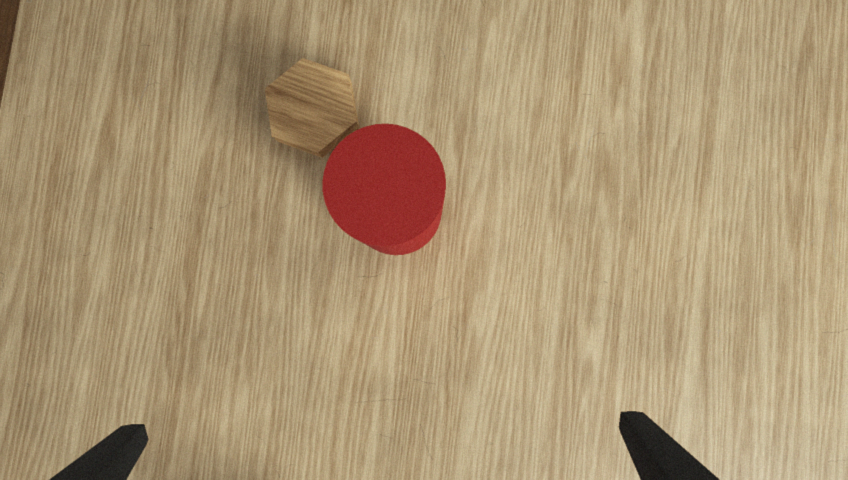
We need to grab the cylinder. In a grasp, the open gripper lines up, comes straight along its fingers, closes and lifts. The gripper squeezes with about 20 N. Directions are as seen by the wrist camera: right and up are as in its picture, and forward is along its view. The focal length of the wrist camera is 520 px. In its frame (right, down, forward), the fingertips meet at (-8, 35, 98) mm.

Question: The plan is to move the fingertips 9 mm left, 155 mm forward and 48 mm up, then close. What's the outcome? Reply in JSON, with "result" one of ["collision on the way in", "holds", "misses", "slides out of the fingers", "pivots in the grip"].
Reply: {"result": "holds"}

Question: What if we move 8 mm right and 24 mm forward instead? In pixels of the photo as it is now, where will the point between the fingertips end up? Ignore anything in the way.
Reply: (424, 389)

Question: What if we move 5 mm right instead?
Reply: (408, 426)
